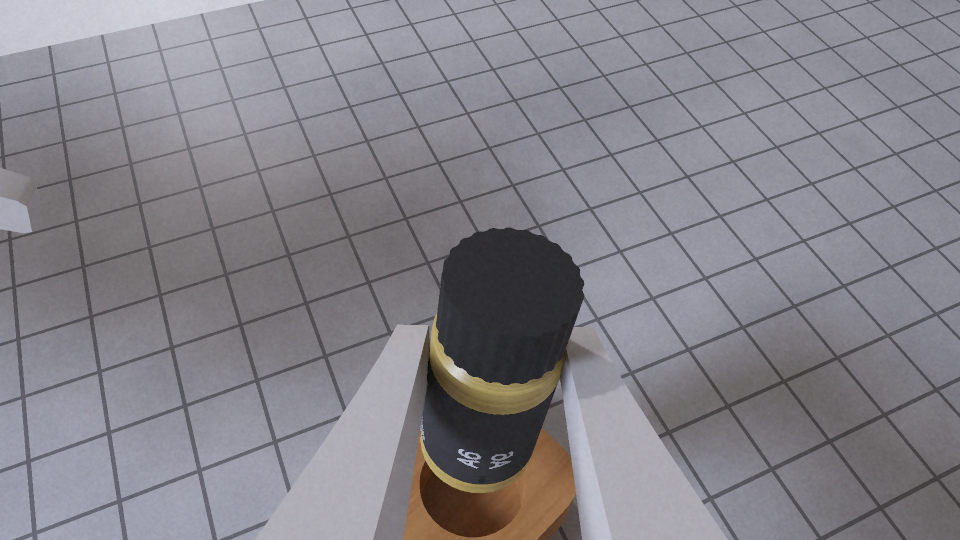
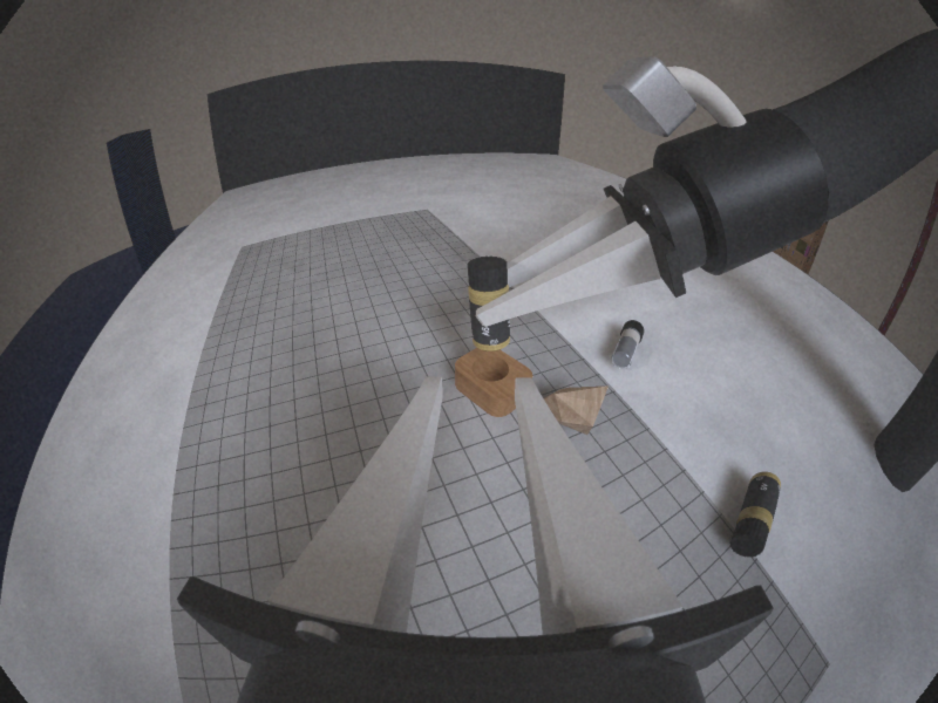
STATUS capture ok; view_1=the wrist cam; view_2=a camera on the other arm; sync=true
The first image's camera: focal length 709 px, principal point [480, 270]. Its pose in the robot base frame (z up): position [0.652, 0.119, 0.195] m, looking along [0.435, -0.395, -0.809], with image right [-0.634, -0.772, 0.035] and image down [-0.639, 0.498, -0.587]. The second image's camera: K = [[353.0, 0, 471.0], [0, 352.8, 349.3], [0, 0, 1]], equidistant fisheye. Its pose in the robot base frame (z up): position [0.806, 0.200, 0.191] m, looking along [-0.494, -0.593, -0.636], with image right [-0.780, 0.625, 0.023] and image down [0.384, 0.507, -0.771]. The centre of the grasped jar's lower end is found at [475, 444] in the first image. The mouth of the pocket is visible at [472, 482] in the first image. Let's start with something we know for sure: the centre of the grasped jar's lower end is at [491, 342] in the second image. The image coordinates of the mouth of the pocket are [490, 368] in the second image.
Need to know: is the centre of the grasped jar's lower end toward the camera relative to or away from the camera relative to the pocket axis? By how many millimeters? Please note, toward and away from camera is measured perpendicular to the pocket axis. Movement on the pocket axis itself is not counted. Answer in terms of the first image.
away, 1 mm

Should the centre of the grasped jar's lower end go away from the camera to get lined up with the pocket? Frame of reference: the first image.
no

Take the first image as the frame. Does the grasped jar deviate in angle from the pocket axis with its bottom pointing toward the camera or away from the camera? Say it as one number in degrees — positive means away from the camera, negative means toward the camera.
-6

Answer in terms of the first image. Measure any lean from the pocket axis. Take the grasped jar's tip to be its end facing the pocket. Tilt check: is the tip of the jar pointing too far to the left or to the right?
left

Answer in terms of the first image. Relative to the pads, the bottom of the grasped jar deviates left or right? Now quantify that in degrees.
left, 7 deg
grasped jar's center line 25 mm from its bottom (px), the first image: [491, 374]
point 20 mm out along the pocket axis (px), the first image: [475, 447]
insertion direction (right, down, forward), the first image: [-0.04, 0.59, 0.81]
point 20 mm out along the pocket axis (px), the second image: [492, 343]
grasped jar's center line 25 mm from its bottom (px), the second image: [489, 305]
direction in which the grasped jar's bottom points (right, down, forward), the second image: [0.07, 0.82, 0.57]
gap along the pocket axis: 20 mm
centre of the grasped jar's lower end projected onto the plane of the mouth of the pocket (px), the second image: [489, 368]
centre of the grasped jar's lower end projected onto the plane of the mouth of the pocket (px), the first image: [472, 479]

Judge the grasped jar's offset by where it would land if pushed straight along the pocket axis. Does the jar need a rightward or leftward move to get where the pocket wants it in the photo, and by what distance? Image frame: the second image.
Rightward, 1 mm

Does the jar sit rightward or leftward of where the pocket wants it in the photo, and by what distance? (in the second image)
Leftward, 1 mm

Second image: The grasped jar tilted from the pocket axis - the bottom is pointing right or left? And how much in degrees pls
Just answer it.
right, 6 deg

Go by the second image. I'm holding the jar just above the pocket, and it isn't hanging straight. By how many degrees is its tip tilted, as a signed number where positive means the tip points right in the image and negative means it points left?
6°
